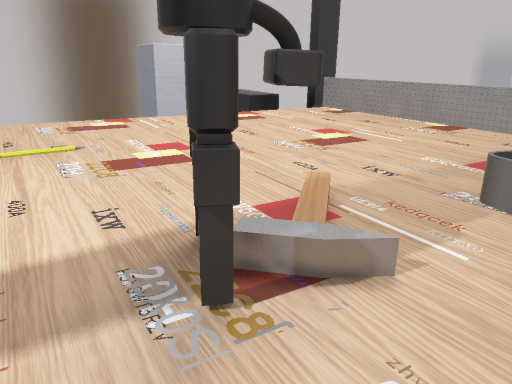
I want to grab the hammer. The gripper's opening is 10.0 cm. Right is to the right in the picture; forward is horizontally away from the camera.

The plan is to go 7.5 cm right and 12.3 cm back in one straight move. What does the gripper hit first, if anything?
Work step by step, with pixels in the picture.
Path of the gripper's tip: (211, 261) to (335, 377)
Height above the table: 0.5 cm to 0.5 cm
After 3.7 cm, a finger hits the hammer at (239, 228).
Answer: The hammer
